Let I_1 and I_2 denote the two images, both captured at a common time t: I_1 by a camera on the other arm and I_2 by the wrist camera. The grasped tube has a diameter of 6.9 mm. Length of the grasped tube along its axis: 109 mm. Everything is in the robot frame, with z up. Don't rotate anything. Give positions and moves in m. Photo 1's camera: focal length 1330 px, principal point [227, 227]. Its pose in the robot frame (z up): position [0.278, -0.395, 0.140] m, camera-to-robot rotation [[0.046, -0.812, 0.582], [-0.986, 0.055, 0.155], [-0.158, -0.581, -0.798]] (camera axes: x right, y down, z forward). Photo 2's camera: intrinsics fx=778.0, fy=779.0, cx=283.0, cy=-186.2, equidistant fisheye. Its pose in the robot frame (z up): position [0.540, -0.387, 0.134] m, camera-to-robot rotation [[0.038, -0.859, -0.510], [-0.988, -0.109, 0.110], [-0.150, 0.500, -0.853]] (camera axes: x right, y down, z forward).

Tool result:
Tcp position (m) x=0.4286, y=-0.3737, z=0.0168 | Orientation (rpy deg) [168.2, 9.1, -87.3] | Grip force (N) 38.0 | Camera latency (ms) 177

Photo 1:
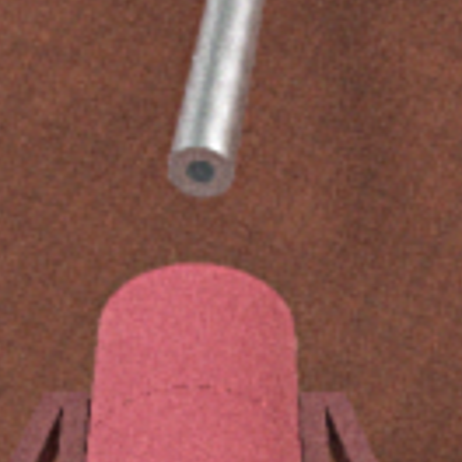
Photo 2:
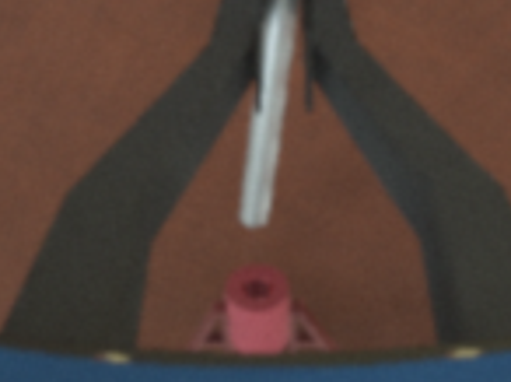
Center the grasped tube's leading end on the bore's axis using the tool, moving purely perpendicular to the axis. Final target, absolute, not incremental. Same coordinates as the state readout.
x=0.4294, y=-0.3743, z=0.0202
